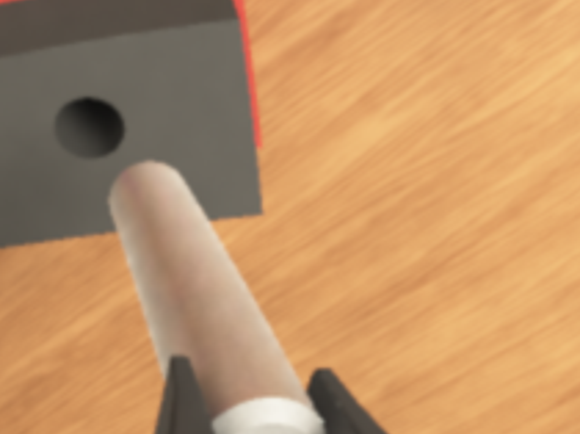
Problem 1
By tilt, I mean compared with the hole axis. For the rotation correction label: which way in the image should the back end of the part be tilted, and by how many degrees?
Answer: Left, 8°

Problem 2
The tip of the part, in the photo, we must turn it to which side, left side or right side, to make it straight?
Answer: right

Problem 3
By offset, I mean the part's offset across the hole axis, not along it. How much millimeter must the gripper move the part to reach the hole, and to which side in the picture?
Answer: 14 mm to the left

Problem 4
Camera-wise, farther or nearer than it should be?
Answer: Nearer

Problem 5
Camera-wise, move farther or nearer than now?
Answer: Farther

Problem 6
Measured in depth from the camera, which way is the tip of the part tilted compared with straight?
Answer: Away from the camera
